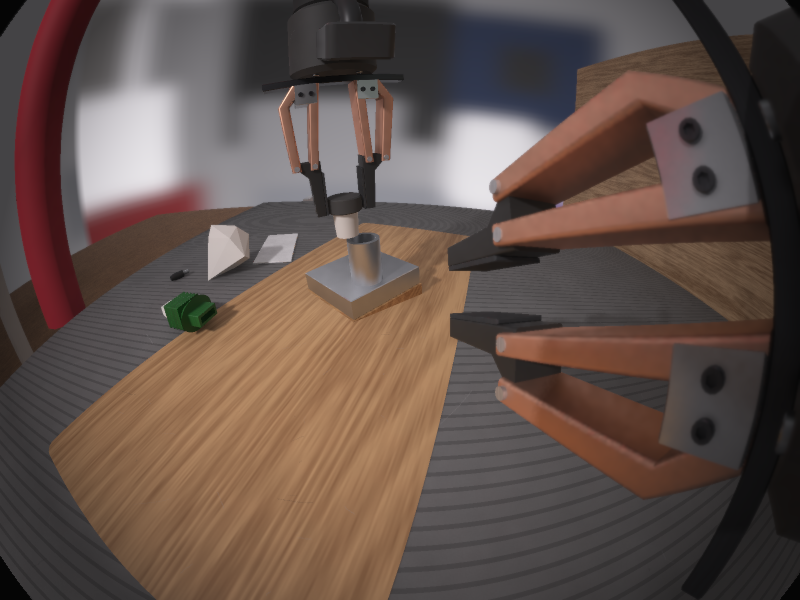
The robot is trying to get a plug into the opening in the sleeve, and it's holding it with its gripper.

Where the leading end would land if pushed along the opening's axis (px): (348, 240)
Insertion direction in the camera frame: [0.04, 0.84, 0.54]
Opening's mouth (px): (362, 238)
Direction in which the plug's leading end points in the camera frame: [0.04, 0.84, 0.54]
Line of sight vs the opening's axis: 69 degrees
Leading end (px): (347, 234)
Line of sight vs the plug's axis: 70 degrees
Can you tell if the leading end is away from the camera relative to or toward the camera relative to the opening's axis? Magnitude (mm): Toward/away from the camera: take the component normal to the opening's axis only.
Unclear from this view: probably between 5.0 mm toward and 7.0 mm away. I'd look again from closer, or from another side.
